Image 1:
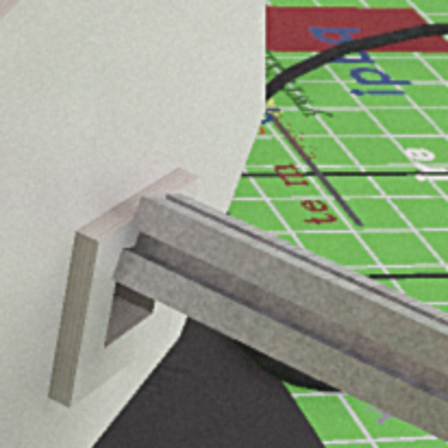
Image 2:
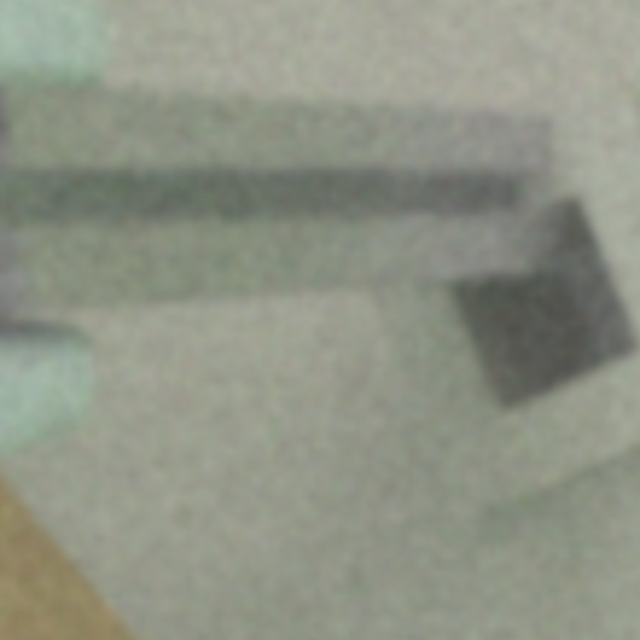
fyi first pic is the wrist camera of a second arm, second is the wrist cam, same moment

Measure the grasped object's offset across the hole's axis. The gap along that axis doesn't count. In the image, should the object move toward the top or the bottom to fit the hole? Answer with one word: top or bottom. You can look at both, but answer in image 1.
bottom

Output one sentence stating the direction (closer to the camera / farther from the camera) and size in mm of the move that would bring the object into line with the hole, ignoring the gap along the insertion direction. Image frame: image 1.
Move it 4.5 mm farther from the camera.

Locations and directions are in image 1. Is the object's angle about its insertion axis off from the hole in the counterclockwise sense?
No.

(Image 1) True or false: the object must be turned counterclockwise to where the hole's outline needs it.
True
